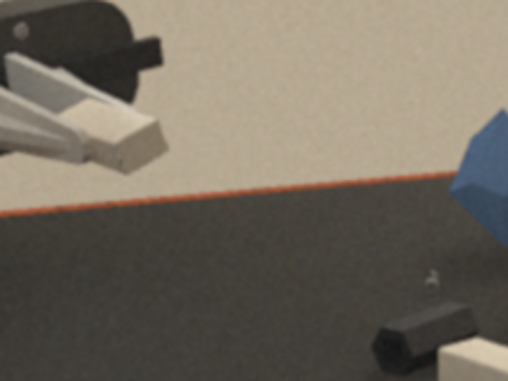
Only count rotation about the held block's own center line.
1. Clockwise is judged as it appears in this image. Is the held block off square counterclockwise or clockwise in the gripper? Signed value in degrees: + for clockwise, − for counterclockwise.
-13

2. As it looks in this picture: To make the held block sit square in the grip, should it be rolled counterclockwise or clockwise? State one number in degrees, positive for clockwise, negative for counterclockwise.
13

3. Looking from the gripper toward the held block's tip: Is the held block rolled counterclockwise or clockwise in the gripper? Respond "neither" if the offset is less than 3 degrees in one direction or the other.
clockwise

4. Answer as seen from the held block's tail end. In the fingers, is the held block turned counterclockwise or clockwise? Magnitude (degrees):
clockwise, 13 degrees
